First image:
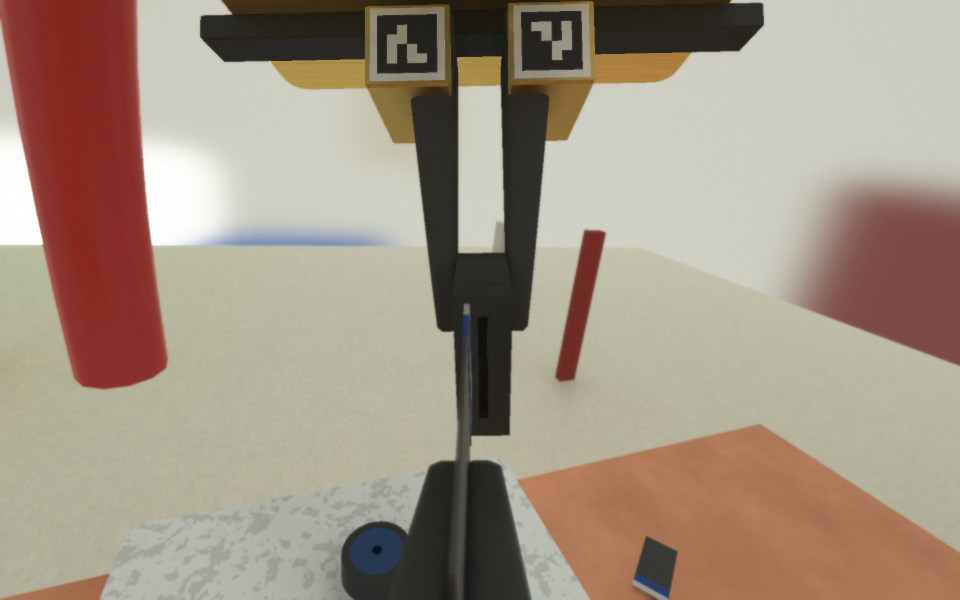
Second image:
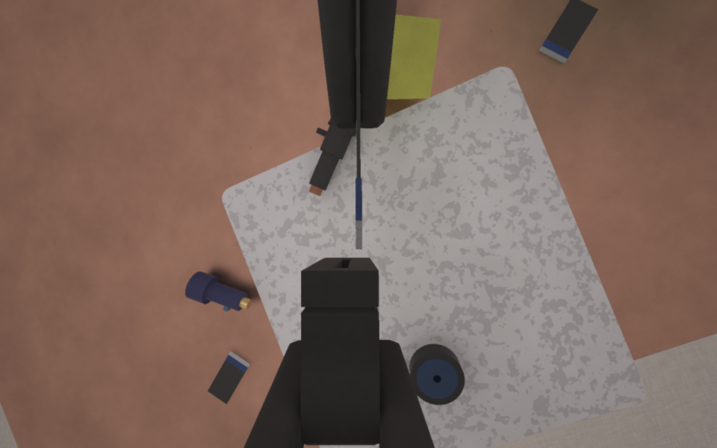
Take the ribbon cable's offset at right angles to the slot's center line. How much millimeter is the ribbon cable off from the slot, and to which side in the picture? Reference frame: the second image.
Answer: 2.6 mm to the right
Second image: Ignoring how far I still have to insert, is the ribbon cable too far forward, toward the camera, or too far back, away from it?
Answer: It's too far forward.
